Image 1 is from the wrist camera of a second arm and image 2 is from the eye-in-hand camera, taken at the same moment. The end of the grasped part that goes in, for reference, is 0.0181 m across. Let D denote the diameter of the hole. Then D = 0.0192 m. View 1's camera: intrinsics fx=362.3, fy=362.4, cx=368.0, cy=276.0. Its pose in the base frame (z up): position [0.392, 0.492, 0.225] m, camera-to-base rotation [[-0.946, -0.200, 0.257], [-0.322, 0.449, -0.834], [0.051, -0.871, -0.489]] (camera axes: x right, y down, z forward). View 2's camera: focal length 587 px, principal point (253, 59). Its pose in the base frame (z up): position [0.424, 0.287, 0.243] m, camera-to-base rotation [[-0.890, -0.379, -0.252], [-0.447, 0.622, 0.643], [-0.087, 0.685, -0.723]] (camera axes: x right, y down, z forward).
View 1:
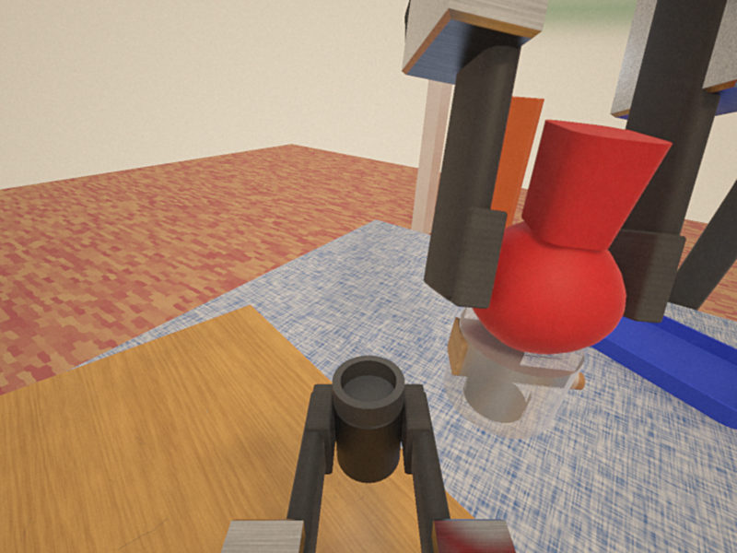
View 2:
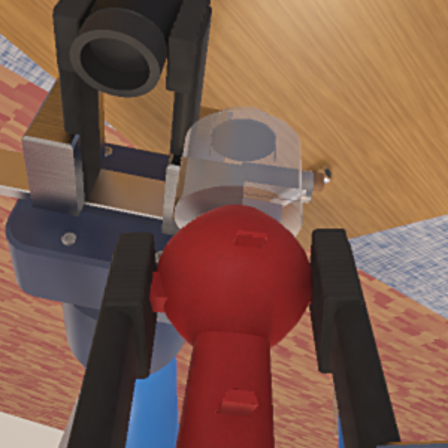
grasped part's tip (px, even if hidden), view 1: (489, 407)
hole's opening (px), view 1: (368, 379)
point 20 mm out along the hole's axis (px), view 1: (368, 332)
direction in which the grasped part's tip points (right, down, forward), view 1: [-0.10, 0.85, 0.51]
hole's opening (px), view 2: (114, 65)
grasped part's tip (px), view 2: (244, 125)
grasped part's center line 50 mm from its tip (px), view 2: (232, 303)
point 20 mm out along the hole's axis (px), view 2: (89, 121)
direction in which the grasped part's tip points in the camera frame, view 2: [0.04, -0.71, 0.70]
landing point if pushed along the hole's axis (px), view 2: (245, 122)
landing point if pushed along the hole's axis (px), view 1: (488, 409)

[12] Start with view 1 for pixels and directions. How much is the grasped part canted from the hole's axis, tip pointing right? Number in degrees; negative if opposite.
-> -6

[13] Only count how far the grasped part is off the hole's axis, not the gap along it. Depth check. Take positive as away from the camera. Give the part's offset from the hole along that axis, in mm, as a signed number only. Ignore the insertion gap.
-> -4.4

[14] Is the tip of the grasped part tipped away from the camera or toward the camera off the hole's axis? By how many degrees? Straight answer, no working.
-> away, 1°

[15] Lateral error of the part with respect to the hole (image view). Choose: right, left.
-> Right

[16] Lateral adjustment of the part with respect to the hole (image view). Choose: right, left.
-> Left

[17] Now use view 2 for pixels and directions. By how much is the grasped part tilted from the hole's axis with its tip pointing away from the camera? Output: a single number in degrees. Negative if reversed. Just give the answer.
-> -1

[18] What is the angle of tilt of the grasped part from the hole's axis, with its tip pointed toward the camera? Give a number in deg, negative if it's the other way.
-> 1
